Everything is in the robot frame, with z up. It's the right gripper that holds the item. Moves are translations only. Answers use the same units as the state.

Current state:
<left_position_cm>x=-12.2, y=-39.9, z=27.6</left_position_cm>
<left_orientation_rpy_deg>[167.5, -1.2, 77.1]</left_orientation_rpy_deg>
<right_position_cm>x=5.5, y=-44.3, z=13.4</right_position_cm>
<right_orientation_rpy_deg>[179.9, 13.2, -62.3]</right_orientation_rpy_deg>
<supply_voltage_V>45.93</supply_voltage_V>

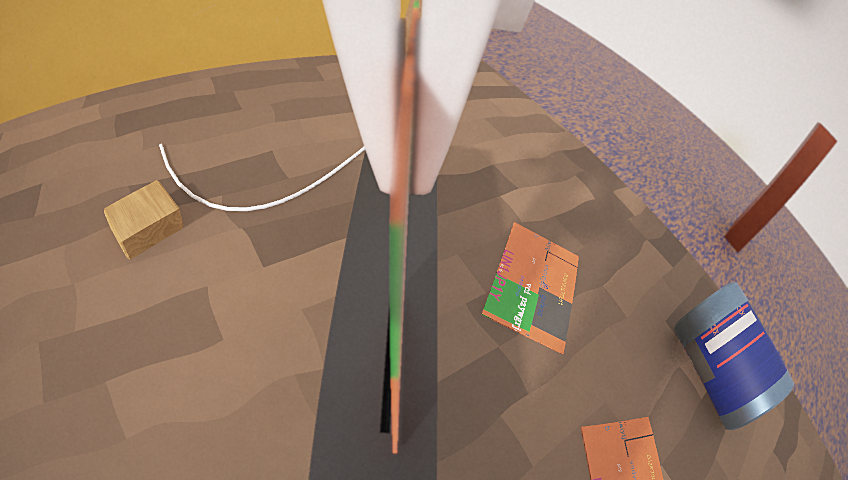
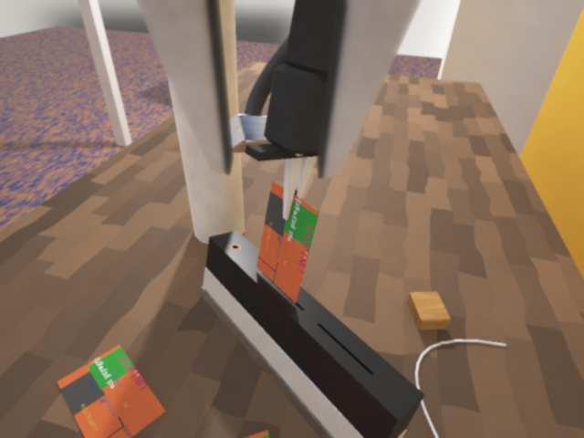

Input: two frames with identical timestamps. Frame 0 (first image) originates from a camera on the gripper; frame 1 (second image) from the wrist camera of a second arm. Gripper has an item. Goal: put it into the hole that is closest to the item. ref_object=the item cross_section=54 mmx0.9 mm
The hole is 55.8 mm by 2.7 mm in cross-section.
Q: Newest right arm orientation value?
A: [179.9, 13.2, -62.3]
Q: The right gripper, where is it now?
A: x=5.5, y=-44.3, z=13.4
